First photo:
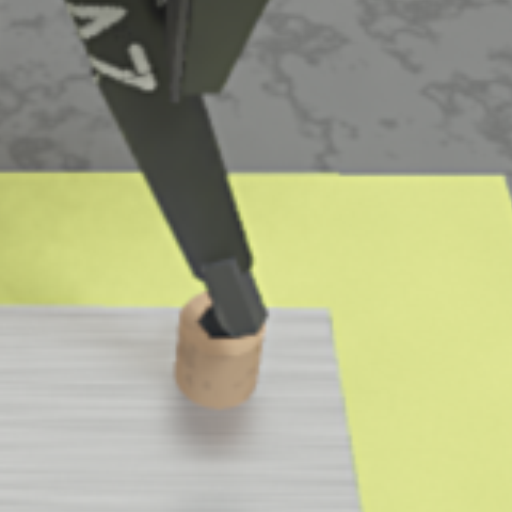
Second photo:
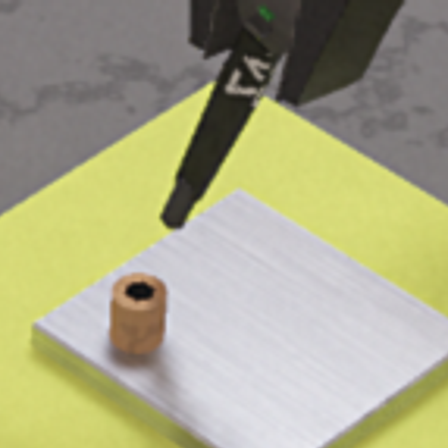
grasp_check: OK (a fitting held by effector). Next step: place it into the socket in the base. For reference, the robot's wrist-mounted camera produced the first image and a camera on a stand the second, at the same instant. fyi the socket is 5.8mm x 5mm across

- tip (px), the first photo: (245, 320)
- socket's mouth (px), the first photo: (222, 322)
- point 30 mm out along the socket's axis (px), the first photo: (244, 127)
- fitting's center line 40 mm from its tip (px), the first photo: (129, 36)
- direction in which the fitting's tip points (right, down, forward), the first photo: [0.33, 0.70, 0.64]
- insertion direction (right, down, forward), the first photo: [0.00, 0.74, 0.68]
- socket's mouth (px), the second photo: (139, 291)
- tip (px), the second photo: (172, 219)
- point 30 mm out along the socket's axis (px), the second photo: (149, 150)
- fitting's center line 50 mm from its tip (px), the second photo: (268, 29)
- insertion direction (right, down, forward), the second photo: [0.00, 0.64, 0.77]
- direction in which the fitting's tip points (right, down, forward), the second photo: [-0.23, 0.43, 0.87]
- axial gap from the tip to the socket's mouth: 10.3 mm
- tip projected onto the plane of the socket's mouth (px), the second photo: (168, 266)
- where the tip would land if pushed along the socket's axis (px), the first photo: (236, 381)
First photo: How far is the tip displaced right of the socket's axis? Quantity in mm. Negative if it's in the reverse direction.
2.4
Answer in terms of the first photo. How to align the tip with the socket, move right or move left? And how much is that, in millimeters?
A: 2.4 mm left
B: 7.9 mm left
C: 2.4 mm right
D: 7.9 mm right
A
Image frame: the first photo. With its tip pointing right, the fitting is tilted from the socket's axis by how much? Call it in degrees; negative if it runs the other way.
19
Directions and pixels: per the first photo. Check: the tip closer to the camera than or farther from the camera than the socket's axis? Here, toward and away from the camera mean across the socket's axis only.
closer
